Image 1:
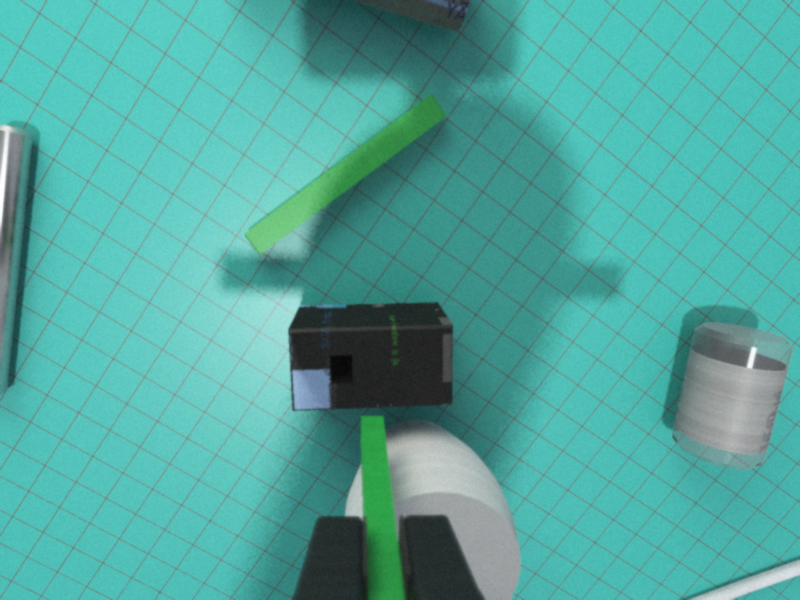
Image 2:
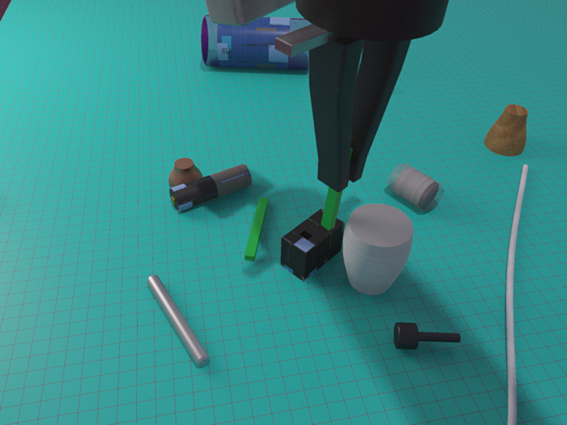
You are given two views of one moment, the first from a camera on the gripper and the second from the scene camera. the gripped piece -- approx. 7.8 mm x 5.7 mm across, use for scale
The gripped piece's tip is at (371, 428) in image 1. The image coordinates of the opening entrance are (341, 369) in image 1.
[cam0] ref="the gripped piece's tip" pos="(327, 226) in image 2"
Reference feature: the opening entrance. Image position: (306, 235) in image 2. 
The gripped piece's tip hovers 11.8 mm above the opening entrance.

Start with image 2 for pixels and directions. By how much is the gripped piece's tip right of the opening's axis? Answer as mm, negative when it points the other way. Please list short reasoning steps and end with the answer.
Tip at (327, 226), opening at (306, 235)
Gap along the axis ≈ 11.8 mm
Pushed straight in, it lands at (326, 238)
Its miss has a component of 20.2 px right
Scale that way ≈ 1.37 px/mm
Offset = 20.2 / 1.37 = 14.7 mm
Answer: 14.7
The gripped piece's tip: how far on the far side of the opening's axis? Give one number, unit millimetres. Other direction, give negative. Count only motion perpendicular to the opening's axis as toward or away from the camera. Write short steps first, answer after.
Image 2: tip at (327, 226), opening at (306, 235)
Image 1: tip at (371, 428), opening at (341, 369)
Let g be the gap along the axis, d the offset away from image 2's camera, and s the offset to the right in image 2
s ≈ 14.8 mm
In image 2 it looks 7.5 mm out along the axis: 0.72 g + 0.69 d - 0.02 s = 7.5
In image 1 it looks 14.7 mm out along the axis: 0.32 g - 0.64 d + 0.69 s = 14.7
Solving: g = 11.9 mm, d = -1.1 mm
Answer: -1.1
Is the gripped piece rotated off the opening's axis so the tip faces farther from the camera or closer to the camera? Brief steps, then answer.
Tip at (327, 226)
30 mm back along its center line: (334, 195)
If it were straight, that would be at (331, 193)
The difference has a component of 1.1 px closer to the camera
At about 0.94 px/mm, that's 1.1 / 0.94 = 1.2 mm
Its rear end leans asin(1.2 / 30) = 2° that way, so its tip points farther from the camera
Answer: Farther
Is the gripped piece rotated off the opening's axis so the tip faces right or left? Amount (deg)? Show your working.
Tip at (327, 226)
30 mm back along its center line: (334, 195)
If it were straight, that would be at (331, 193)
The difference has a component of 3.3 px right
At about 1.49 px/mm, that's 3.3 / 1.49 = 2.2 mm
Its rear end leans asin(2.2 / 30) = 4° that way, so its tip points left
Answer: 4 degrees left
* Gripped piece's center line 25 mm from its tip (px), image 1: (375, 486)
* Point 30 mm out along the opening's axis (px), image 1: (337, 413)
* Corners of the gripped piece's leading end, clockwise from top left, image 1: (363, 417), (381, 416), (380, 440), (362, 440)
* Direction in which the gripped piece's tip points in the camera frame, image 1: [-0.09, -0.28, 0.96]
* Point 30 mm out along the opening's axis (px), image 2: (308, 204)
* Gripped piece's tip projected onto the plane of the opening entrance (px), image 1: (370, 410)
